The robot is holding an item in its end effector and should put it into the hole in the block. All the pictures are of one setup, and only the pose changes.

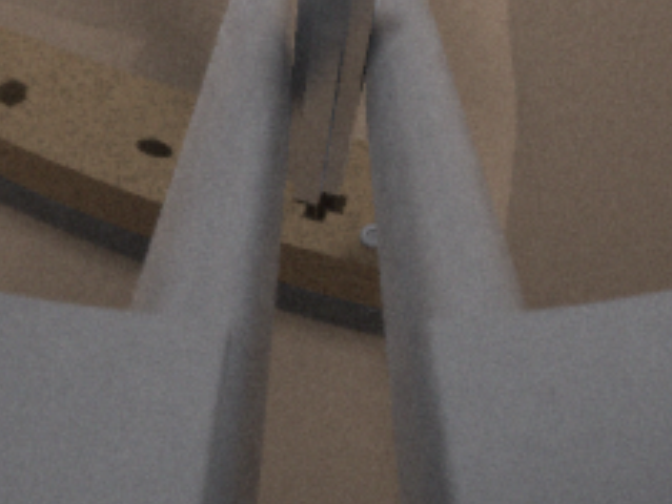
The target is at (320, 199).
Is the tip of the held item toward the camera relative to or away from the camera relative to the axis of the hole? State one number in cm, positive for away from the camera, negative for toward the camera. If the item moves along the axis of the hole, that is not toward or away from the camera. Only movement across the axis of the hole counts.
-0.72
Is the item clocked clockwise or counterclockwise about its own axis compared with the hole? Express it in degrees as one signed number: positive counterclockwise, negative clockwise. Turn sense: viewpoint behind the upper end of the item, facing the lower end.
0.6
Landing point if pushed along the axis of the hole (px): (313, 233)

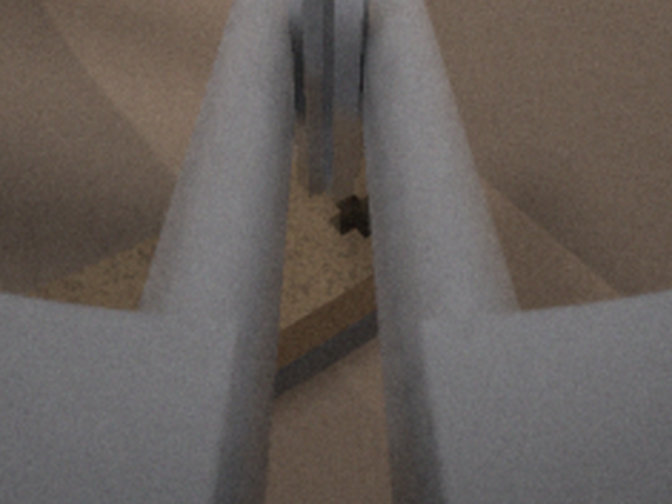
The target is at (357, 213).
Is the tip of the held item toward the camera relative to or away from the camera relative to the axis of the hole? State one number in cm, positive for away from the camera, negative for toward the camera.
0.02
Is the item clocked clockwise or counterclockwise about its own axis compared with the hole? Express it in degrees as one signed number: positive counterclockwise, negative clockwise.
-5.9
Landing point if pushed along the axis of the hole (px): (328, 212)

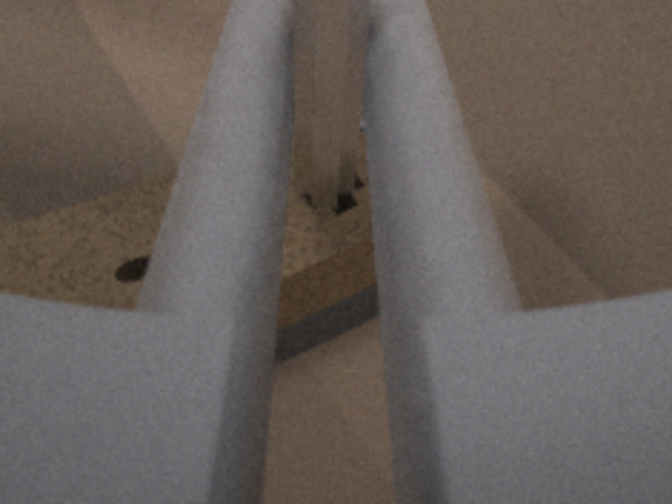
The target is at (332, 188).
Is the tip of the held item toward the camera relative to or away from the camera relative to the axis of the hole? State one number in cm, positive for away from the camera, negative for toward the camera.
-0.02
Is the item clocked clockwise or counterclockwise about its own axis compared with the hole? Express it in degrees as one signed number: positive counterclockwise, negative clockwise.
-29.3
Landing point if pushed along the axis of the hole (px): (324, 190)

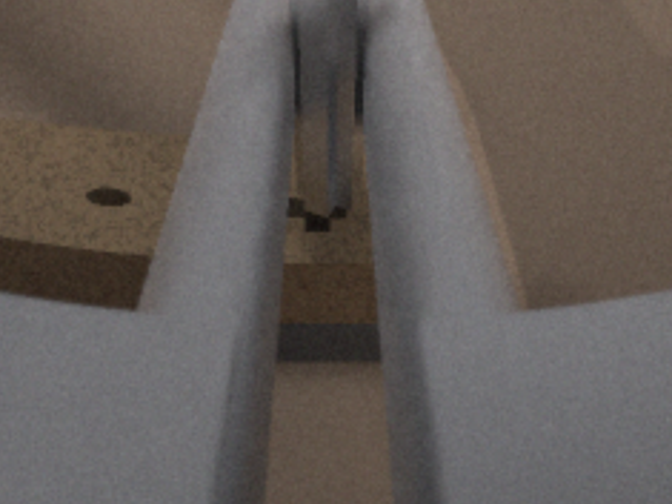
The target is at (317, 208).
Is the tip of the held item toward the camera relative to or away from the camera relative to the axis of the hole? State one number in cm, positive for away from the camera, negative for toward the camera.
0.06
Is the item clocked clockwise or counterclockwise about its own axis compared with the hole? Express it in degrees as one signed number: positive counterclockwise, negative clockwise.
-24.9
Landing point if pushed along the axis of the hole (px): (329, 205)

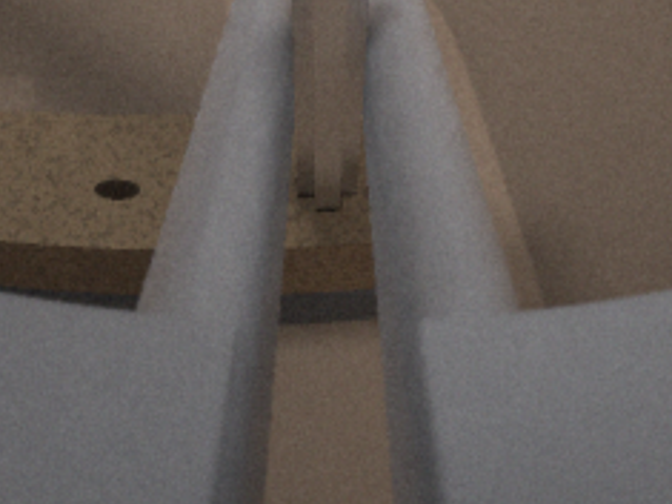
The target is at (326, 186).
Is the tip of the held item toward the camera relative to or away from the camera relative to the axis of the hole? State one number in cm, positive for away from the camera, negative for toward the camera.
0.00
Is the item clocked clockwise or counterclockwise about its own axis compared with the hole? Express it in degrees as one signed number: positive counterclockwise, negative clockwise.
-4.4
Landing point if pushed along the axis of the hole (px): (327, 186)

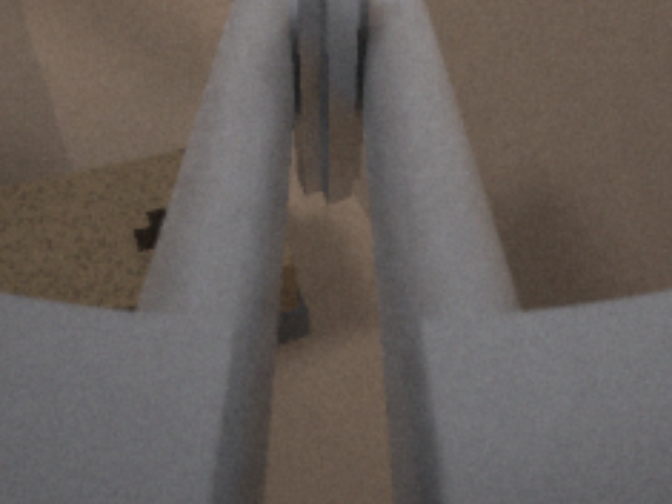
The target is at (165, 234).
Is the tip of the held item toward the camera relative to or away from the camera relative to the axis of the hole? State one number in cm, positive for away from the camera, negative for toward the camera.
0.60
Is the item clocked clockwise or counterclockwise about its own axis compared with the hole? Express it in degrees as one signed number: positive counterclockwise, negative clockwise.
0.7
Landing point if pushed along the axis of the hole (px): (328, 179)

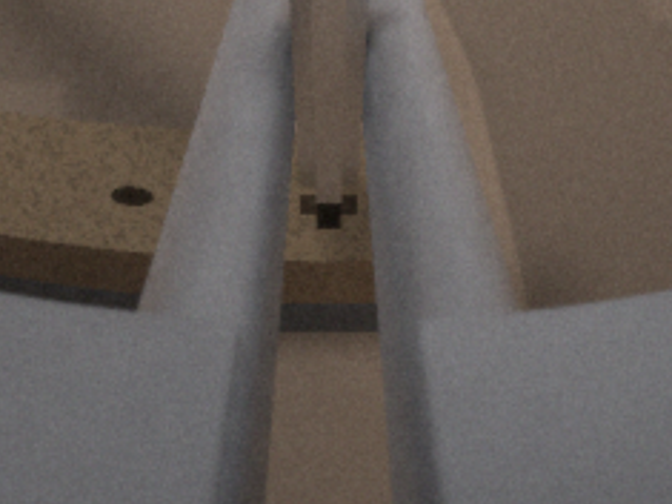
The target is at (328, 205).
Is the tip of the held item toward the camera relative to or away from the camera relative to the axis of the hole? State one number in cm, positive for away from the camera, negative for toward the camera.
0.00
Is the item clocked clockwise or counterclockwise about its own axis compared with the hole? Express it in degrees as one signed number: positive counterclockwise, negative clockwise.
0.0
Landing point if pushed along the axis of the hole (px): (328, 205)

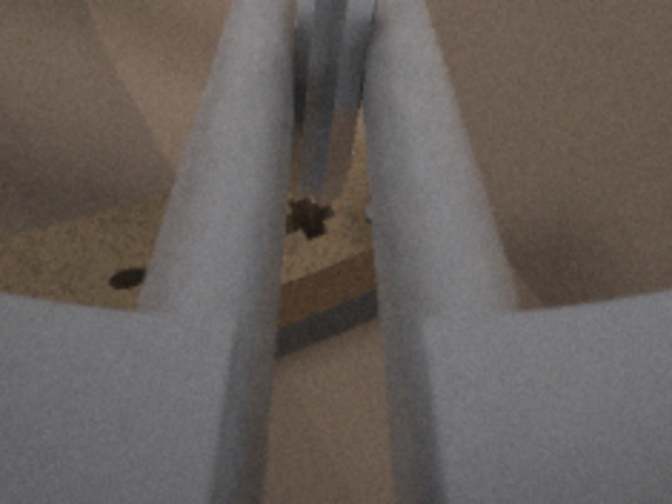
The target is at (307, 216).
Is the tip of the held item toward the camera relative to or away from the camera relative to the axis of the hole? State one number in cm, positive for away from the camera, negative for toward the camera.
-0.39
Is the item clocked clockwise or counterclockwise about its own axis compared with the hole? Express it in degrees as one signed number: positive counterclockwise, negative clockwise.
5.0
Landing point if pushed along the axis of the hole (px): (318, 234)
